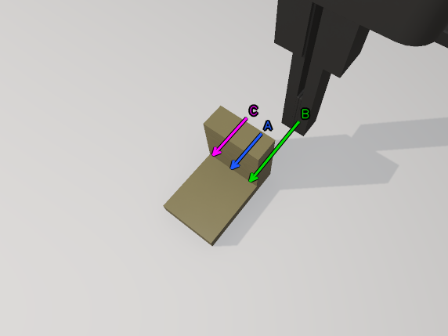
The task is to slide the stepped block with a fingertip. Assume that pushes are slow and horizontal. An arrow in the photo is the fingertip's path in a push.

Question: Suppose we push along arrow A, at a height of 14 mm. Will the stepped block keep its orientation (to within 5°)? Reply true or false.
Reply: true
